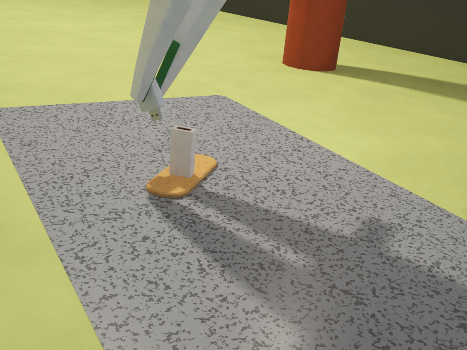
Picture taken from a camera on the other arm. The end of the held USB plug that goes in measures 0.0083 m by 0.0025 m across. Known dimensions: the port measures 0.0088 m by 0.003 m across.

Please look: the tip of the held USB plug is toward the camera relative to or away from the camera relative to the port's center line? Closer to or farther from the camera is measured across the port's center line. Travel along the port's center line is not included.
Away
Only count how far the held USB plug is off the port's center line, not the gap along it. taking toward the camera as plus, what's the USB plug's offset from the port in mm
-7.2 mm
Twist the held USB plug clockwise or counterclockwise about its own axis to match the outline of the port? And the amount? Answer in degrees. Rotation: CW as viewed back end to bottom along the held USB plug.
Hard to tell from this view: probably between 1 degree counterclockwise and 35 degrees counterclockwise. A closer look or another angle would help.
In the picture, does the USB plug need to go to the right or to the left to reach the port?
It needs to go to the right.
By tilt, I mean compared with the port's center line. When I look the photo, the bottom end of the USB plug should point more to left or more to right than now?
left
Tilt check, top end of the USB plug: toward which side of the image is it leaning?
Left
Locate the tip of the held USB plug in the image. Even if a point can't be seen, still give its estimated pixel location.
(157, 119)
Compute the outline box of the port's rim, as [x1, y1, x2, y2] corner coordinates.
[177, 127, 191, 130]
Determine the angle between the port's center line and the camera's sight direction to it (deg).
72 degrees
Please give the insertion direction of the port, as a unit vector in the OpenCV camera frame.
[-0.09, 0.92, 0.38]
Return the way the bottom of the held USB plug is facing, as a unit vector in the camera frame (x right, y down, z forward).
[0.31, 0.91, 0.28]
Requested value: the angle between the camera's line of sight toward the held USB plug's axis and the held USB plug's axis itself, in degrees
82 degrees
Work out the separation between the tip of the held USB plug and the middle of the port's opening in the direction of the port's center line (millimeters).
2.5 mm
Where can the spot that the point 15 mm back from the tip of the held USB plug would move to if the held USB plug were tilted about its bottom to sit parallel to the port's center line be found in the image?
(158, 95)
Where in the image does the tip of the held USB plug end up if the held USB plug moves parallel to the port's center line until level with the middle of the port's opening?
(157, 123)
